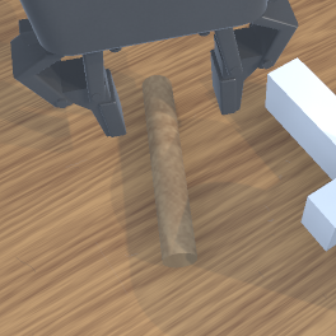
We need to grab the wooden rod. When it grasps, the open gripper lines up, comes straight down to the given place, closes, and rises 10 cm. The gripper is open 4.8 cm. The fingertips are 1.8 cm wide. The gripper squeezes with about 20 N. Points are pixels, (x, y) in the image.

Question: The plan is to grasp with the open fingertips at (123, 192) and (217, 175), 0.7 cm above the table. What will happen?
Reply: It's held firmly, and lifts cleanly.
